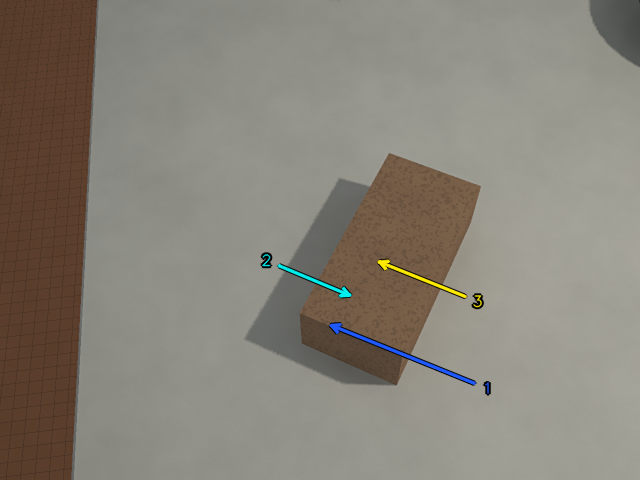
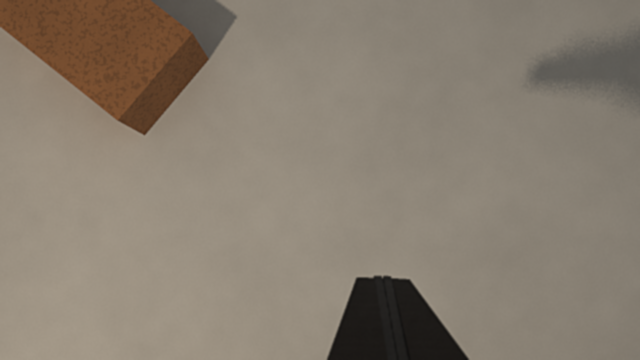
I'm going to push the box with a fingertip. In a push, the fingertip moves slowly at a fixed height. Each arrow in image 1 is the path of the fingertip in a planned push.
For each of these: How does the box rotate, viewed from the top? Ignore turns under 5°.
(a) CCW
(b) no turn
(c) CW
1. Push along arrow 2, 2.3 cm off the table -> a
